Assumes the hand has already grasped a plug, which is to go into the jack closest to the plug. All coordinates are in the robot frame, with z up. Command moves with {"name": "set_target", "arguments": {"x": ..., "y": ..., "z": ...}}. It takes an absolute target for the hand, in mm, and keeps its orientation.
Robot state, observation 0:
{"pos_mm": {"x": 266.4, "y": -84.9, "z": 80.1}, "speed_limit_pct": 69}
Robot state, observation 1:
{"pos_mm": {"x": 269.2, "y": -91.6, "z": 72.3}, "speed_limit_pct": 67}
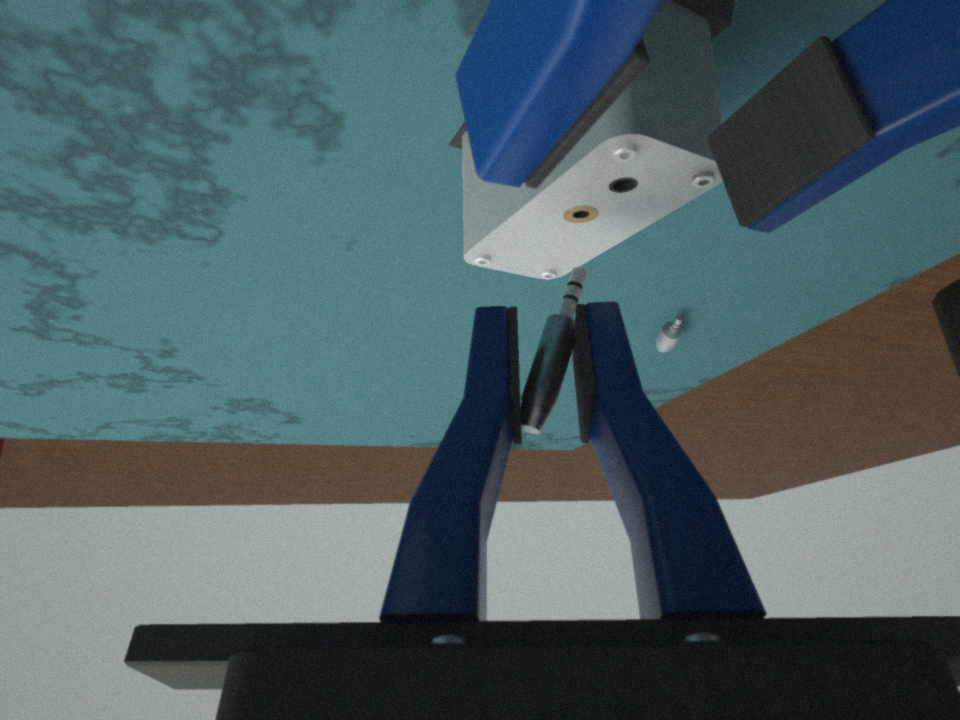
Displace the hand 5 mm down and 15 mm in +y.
{"name": "set_target", "arguments": {"x": 269.2, "y": -76.6, "z": 67.3}}
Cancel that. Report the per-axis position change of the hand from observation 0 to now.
{"x": 2.8, "y": -6.7, "z": -7.8}
